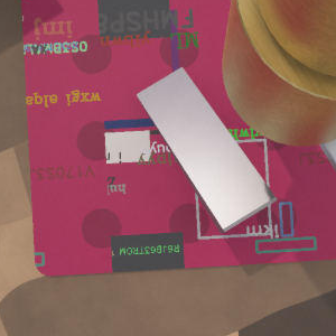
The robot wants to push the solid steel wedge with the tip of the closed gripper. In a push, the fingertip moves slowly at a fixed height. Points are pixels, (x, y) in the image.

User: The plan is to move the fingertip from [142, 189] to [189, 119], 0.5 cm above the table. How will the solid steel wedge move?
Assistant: It slides, and turns clockwise by about 25° (seen from above).
